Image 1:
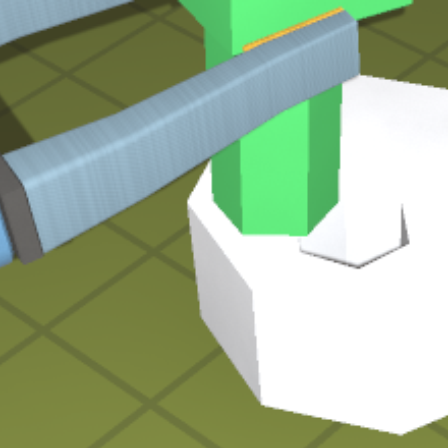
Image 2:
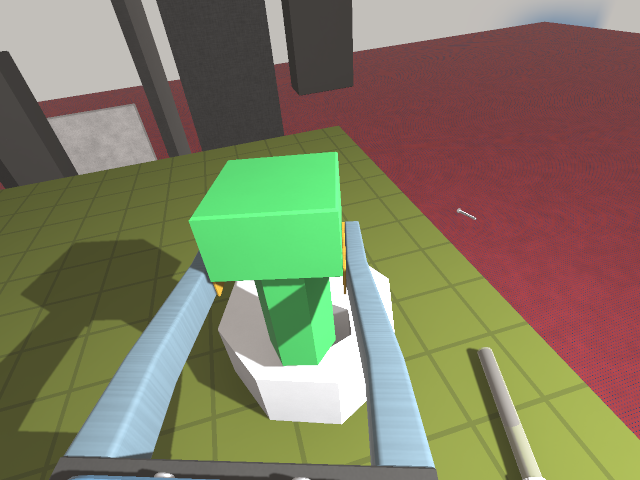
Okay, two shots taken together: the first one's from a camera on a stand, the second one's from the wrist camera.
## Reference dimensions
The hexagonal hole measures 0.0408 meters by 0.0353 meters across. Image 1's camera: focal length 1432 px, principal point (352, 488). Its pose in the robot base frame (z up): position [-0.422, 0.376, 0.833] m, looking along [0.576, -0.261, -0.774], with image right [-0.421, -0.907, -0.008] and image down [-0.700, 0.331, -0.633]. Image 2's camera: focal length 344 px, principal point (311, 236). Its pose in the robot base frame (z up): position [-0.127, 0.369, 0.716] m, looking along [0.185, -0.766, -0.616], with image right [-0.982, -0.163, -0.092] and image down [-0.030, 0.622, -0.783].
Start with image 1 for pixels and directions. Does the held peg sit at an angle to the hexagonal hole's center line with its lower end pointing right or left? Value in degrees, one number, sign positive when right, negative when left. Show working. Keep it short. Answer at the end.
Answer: Lower end at (275, 201)
50 mm back along its center line: (274, 61)
If it were straight, that would be at (267, 65)
The difference has a component of 7.2 px right
At about 3.43 px/mm, that's 7.2 / 3.43 = 2.1 mm
Its top leans asin(2.1 / 50) = 2° that way, so its lower end points left
Final answer: -2
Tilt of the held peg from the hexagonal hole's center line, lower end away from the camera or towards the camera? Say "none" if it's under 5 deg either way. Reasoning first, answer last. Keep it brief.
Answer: Lower end at (275, 201)
50 mm back along its center line: (274, 61)
If it were straight, that would be at (267, 65)
The difference has a component of 4.4 px away from the camera
At about 2.01 px/mm, that's 4.4 / 2.01 = 2.2 mm
Its top leans asin(2.2 / 50) = 3° that way, so its lower end points towards the camera
Final answer: none
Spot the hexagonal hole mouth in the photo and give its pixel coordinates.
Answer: (351, 227)
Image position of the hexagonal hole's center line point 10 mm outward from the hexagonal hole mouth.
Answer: (351, 202)
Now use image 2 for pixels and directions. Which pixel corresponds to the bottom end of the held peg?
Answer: (302, 340)
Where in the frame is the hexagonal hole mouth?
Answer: (323, 323)
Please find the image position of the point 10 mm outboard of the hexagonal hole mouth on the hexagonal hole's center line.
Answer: (322, 314)
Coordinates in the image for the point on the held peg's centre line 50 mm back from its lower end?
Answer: (291, 278)
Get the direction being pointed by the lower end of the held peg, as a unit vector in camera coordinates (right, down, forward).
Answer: [0.11, 0.82, 0.57]
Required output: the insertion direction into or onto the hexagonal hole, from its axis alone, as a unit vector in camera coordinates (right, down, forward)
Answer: [0.09, 0.78, 0.62]
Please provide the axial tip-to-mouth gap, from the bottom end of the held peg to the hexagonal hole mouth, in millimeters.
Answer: 11.9 mm
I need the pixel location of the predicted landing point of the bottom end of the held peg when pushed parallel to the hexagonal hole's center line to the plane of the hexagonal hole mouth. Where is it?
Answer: (304, 351)
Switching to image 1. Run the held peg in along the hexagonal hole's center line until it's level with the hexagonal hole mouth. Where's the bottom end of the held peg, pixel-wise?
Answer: (277, 230)
